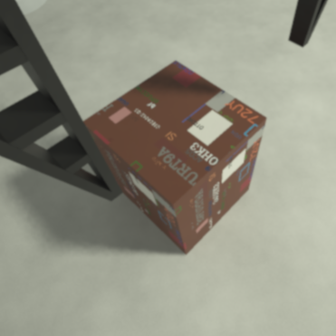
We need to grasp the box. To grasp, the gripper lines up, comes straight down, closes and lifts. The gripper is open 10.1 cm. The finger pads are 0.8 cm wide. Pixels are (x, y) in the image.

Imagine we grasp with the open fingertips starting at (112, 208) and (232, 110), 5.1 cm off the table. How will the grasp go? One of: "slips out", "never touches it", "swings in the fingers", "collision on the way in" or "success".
success
